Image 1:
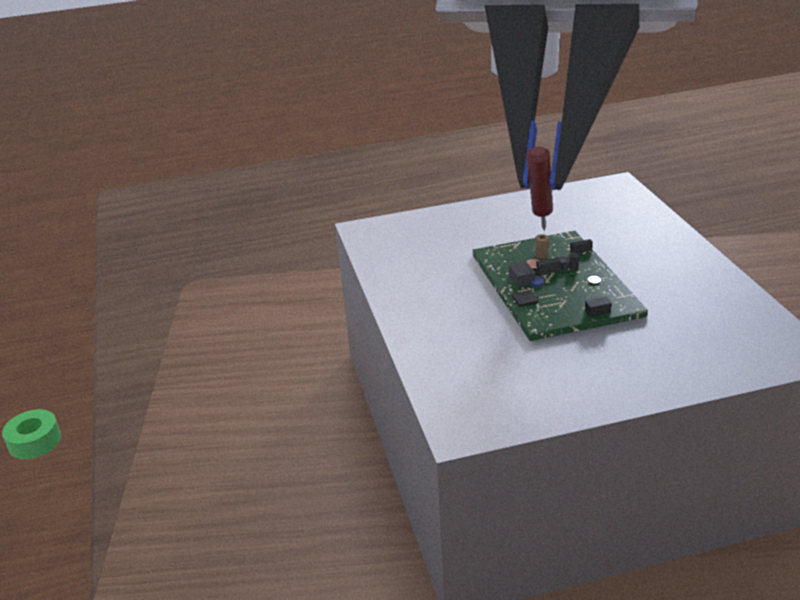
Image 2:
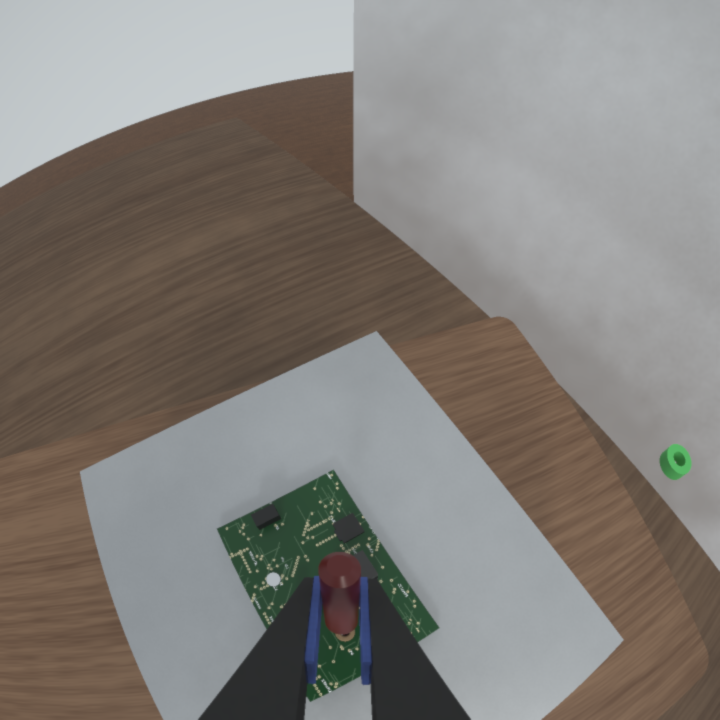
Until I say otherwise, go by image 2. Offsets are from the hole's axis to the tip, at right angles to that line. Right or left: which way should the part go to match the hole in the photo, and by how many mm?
Right, 0.8 mm

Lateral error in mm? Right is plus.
-0.8 mm

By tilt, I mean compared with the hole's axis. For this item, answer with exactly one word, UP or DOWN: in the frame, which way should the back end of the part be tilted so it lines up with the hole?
DOWN

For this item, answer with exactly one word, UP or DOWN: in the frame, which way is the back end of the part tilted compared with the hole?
UP

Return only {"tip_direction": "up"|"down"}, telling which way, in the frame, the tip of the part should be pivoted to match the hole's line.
{"tip_direction": "up"}

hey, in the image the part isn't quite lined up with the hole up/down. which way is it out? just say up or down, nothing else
down

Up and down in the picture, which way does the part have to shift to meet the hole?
Up

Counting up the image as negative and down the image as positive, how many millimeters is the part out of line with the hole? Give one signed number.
+0.9 mm
